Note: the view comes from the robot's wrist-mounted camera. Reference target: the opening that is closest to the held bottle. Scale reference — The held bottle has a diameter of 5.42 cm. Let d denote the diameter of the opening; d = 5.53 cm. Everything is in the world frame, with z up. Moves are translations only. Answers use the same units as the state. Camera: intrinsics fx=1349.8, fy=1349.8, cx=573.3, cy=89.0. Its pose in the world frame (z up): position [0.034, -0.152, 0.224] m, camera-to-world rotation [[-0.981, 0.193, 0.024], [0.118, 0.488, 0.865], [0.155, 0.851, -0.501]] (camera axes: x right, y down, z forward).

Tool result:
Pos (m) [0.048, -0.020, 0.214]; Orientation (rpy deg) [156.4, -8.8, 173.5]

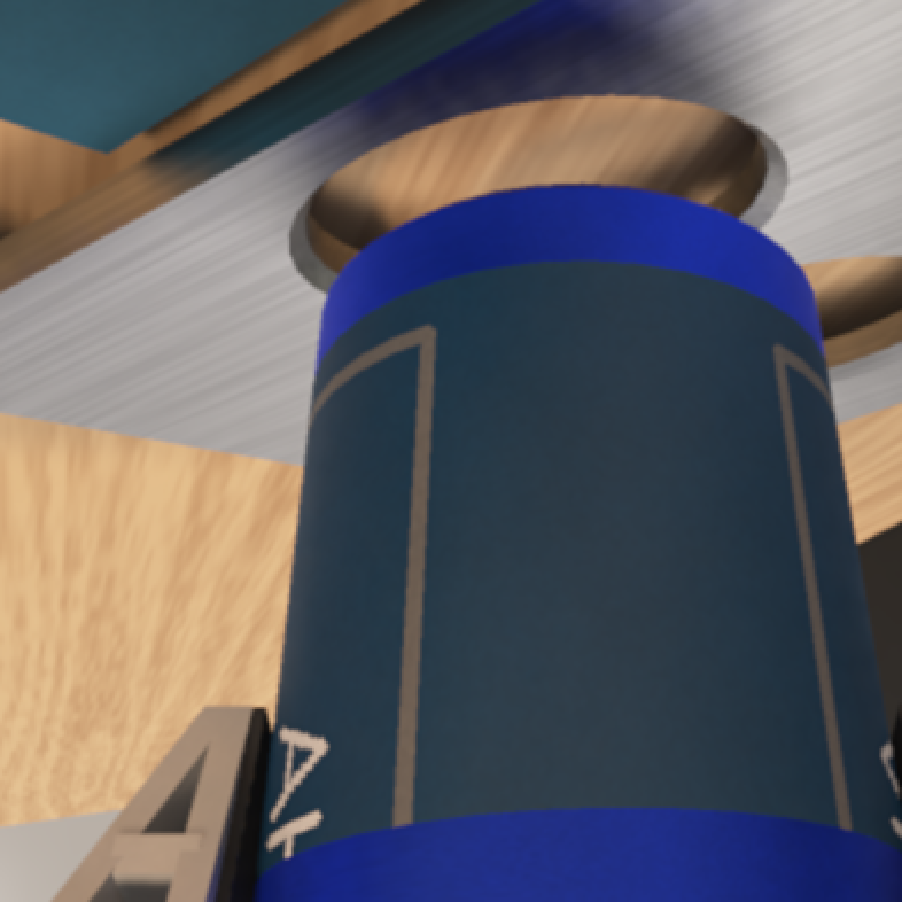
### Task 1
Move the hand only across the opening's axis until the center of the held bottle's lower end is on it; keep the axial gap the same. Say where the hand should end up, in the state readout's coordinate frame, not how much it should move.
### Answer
[0.050, -0.016, 0.214]

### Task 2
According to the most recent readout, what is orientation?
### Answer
[156.4, -8.8, 173.5]
